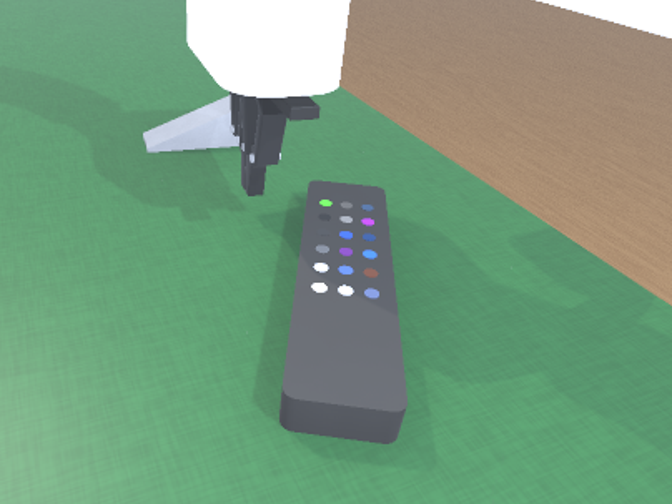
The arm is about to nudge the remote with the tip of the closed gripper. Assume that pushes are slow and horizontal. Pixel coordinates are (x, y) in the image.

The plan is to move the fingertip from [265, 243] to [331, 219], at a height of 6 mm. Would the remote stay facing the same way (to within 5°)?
No.

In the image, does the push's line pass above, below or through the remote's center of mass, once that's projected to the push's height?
Above it

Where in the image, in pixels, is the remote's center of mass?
[343, 280]
